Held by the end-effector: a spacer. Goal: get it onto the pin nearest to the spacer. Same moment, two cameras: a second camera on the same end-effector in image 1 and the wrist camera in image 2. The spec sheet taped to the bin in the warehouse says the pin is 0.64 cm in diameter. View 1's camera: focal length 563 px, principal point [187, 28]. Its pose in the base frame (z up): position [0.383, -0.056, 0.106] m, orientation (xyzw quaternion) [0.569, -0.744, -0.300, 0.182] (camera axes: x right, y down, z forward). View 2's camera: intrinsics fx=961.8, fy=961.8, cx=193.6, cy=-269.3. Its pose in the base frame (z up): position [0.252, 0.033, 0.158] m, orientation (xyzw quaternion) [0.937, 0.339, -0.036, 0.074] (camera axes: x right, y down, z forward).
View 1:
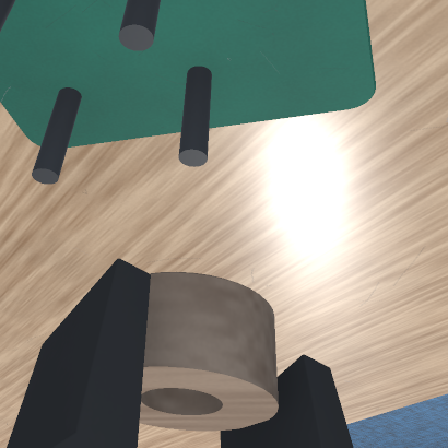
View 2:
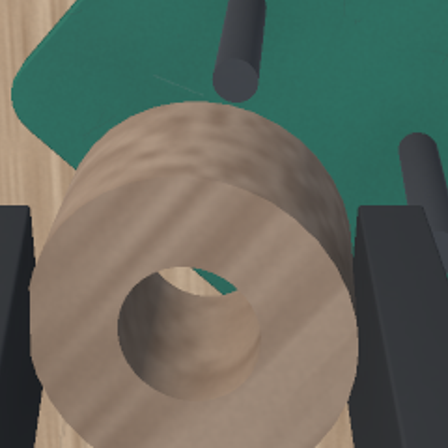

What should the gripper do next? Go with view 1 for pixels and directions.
It's lined up and straight, so slide it straight on.
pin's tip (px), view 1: [193, 158]
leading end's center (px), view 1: [187, 312]
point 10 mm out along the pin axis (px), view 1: [189, 197]
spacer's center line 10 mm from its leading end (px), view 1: [183, 375]
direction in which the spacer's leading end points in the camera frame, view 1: [0.07, -0.65, 0.75]
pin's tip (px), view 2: [235, 80]
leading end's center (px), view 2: [204, 238]
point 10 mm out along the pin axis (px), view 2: [229, 117]
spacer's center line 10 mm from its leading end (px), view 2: [193, 305]
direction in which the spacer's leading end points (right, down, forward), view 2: [0.12, -0.11, 0.99]
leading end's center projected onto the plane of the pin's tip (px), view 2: [230, 87]
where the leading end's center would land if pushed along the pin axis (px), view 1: [198, 157]
